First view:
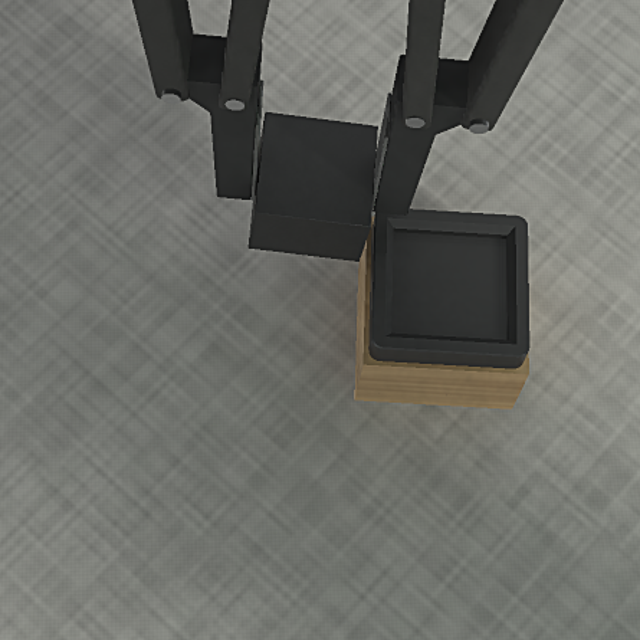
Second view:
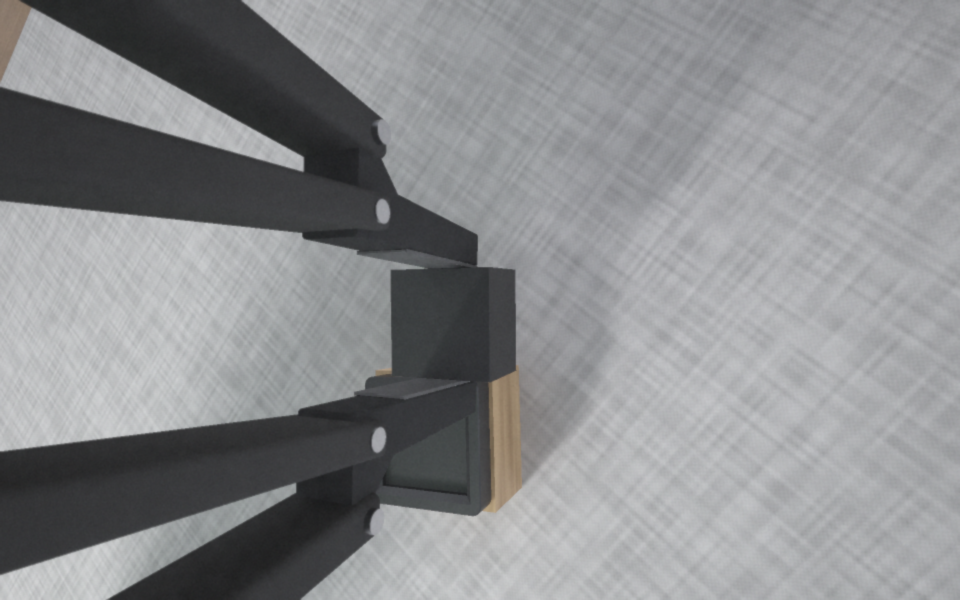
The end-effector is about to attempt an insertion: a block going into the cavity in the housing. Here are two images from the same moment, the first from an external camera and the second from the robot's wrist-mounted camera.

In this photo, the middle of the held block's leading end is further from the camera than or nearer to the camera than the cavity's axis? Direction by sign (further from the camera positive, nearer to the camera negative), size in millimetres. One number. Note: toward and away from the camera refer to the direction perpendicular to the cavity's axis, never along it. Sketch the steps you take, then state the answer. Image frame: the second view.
The second view: leading end at (469, 319), cavity at (419, 443)
The first view: leading end at (308, 205), cavity at (451, 280)
Let g be the gap along the axis, d the offset away from the second view's camera, and s the offset downward in the second view
s ≈ -33.8 mm
In the second view it looks -28.0 mm out along the axis: 0.53 g + 0.83 d + 0.16 s = -28.0
In the first view it looks 7.2 mm out along the axis: 0.44 g - 0.78 d + 0.45 s = 7.2
Solving: g = 1.3 mm, d = -28.0 mm
Answer: -28.0
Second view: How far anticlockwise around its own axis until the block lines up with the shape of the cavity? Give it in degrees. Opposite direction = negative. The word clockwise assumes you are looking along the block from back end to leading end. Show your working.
Across its leading end, its midline runs from (469, 270) to (470, 368)
Matched to the cavity, that would run from (467, 270) to (472, 368)
So it's rolled about 2° clockwise
Answer: 2
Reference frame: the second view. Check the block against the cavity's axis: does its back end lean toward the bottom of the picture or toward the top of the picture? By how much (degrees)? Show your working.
Leading end at (469, 319)
20 mm back along its center line: (440, 323)
If it were straight, that would be at (439, 319)
The difference has a component of 4.0 px toward the bottom of the picture
At about 3.63 px/mm, that's 4.0 / 3.63 = 1.1 mm
Its back end leans asin(1.1 / 20) = 3° that way, so its leading end points toward the top of the picture
Answer: 3 deg down
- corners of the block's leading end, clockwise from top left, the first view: (258, 150), (366, 164), (359, 262), (247, 248)
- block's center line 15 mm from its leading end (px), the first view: (314, 179)
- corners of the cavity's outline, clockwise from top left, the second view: (377, 393), (462, 396), (464, 497), (379, 487)
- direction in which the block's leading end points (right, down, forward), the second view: [0.39, -0.03, 0.92]
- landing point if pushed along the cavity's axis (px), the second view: (471, 319)
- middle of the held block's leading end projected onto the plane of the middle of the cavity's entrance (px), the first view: (307, 207)
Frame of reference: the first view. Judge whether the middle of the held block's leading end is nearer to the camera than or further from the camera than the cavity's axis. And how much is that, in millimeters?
12.1 mm further
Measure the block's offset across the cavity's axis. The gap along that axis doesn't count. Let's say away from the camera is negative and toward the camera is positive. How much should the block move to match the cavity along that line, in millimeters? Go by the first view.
+12.1 mm
